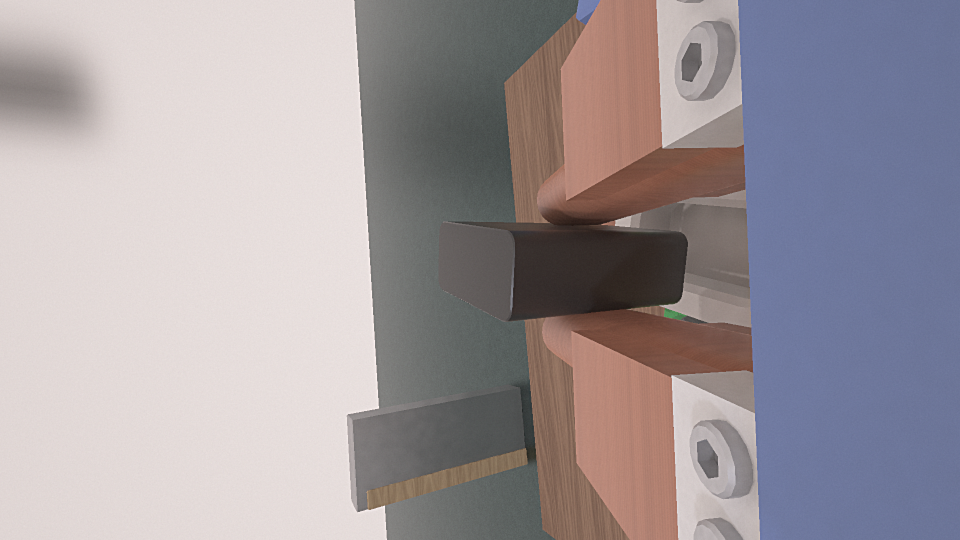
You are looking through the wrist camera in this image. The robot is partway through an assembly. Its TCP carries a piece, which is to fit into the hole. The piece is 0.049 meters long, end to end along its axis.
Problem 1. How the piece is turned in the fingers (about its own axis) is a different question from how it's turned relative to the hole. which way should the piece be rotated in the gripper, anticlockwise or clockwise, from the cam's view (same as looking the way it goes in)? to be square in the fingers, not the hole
anticlockwise

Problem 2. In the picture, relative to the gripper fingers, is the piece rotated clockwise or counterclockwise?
It's rotated clockwise.

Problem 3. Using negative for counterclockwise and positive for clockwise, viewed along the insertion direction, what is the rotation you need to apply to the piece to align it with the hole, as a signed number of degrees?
+3°

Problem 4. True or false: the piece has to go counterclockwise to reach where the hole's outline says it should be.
False.

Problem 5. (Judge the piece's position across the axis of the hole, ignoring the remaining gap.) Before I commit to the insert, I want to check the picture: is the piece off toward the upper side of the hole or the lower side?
It's off toward the lower side in the picture.

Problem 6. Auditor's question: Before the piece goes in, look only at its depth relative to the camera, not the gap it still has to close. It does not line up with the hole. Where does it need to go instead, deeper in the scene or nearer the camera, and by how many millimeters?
Nearer the camera, 8 mm

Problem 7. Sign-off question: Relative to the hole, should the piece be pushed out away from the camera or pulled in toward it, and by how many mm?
In toward the camera, 8 mm

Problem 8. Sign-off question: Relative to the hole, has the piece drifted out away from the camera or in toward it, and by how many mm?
Out away from the camera, 8 mm
